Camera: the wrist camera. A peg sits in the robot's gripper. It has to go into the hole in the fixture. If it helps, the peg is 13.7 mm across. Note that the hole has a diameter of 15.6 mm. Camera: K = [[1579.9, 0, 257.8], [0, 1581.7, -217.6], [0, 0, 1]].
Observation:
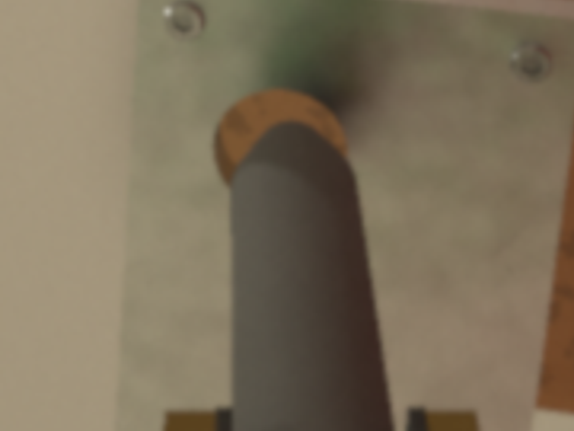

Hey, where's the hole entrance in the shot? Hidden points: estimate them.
(280, 152)
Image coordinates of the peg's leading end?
(291, 153)
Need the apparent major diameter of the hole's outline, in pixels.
137 px
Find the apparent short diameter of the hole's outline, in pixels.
121 px
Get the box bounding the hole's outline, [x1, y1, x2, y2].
[212, 89, 348, 213]
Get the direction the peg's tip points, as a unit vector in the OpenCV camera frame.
[-0.02, -0.28, 0.96]
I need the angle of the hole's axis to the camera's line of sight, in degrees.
29°
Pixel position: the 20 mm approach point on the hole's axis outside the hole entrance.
(256, 247)
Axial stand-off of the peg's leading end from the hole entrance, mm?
2 mm
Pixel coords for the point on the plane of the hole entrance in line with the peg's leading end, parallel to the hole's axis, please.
(293, 144)
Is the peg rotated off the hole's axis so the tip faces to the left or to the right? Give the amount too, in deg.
left, 9°
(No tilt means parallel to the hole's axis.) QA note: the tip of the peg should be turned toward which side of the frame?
Right
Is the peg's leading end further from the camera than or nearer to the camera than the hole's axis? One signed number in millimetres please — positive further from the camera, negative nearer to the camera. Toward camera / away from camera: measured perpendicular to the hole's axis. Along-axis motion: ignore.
-1
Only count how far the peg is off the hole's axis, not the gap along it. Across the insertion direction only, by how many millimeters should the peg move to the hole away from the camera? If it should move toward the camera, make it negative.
+1 mm
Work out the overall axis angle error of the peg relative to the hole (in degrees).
9°
